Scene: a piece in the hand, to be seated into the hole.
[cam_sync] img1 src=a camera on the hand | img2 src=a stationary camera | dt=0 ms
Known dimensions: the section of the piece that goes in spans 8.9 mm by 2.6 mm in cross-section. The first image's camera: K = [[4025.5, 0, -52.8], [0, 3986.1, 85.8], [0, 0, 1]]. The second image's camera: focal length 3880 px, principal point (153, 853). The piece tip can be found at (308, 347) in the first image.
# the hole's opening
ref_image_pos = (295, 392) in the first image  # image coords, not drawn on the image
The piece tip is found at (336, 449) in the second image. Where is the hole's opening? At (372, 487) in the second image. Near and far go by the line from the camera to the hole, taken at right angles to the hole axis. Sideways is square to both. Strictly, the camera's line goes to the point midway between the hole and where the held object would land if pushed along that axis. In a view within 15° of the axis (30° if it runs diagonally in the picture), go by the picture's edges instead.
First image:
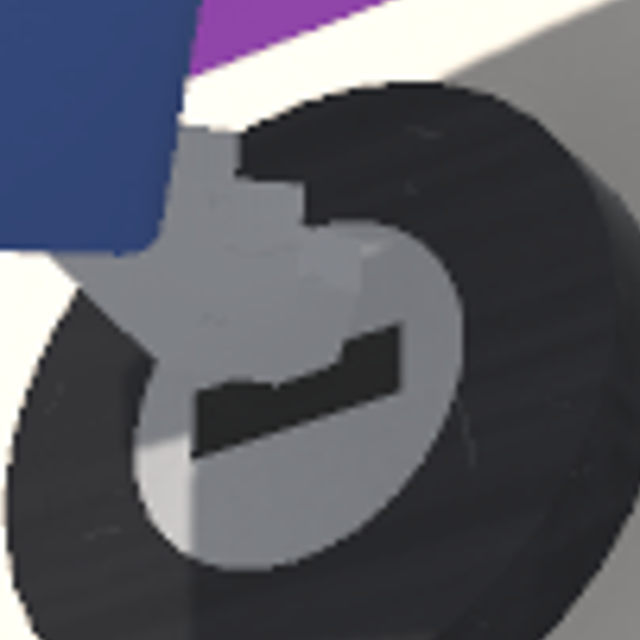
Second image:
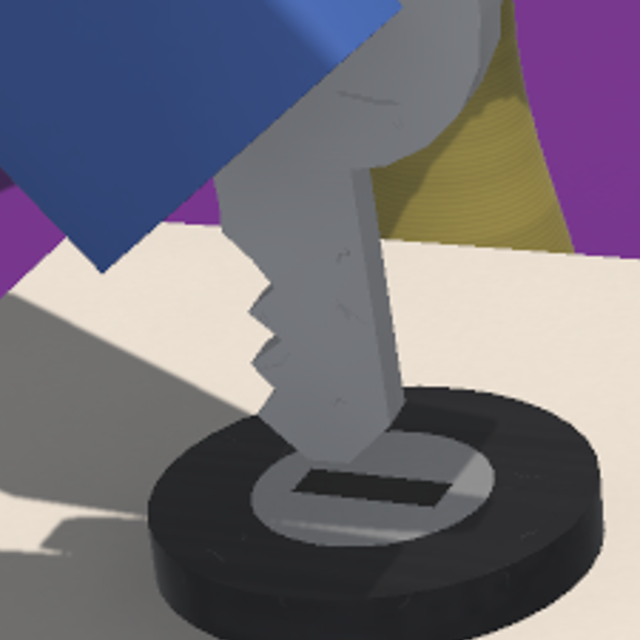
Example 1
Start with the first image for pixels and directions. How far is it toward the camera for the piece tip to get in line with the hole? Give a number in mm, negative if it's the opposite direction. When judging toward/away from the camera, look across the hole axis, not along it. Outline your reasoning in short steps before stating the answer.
The first image: tip at (308, 347), hole at (295, 392)
The second image: tip at (336, 449), hole at (372, 487)
Let g be the gap along the axis, d the offset away from the first image's camera, and s the offset downward in the first image
s ≈ -1.6 mm
In the first image it looks 0.7 mm out along the axis: 0.72 g + 0.7 d + 0.01 s = 0.7
In the second image it looks 2.5 mm out along the axis: 0.89 g - 0.44 d + 0.12 s = 2.5
Solving: g = 2.3 mm, d = -1.4 mm
Answer: -1.4

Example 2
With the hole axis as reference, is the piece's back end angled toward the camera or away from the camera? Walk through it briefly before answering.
If it were straight, the piece would be seen about 46° from end-on
It's seen about 51° from end-on
Its back end leans 51 - 46 = 5° away from the camera, so its tip points toward the camera
Answer: Away

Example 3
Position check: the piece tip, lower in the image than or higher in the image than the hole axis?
Higher

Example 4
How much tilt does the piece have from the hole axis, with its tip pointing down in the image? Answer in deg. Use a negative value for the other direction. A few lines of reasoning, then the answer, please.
Tip at (308, 347)
10 mm back along its center line: (155, 195)
If it were straight, that would be at (153, 218)
The difference has a component of 19.4 px up in the image
At about 27.66 px/mm, that's 19.4 / 27.66 = 0.7 mm
Its back end leans asin(0.7 / 10) = 4° that way, so its tip points down in the image
Answer: 4

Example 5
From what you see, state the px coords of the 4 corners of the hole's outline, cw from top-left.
(193, 392), (402, 321), (402, 392), (191, 462)

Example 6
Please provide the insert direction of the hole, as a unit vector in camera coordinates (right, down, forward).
[0.61, 0.51, 0.61]

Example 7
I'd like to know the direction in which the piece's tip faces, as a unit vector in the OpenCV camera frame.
[0.60, 0.59, 0.54]

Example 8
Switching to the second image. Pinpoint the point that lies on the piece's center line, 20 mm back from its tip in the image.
(287, 159)

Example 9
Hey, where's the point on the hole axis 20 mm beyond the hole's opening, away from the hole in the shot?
(340, 184)

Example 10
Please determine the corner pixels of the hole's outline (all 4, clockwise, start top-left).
(311, 468), (454, 483), (434, 508), (290, 492)

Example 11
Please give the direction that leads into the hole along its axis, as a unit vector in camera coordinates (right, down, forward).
[0.12, 0.84, 0.53]

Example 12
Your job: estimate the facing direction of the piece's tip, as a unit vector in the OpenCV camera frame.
[0.17, 0.78, 0.61]

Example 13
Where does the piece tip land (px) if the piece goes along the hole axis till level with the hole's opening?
(339, 484)

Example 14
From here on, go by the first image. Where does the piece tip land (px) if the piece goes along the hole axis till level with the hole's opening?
(343, 376)
